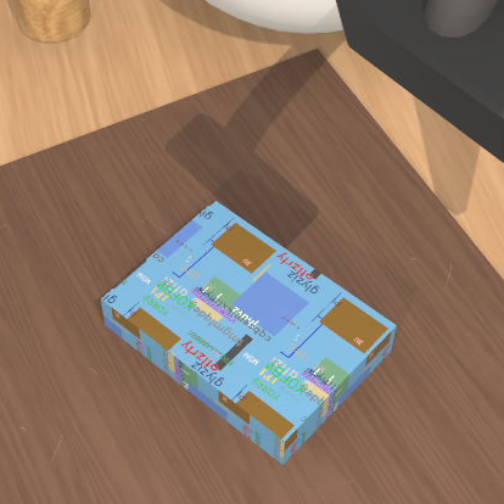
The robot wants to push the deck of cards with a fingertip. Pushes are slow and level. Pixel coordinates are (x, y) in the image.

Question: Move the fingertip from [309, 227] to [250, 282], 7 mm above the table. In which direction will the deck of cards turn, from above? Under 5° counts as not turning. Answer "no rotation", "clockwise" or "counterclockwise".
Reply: counterclockwise
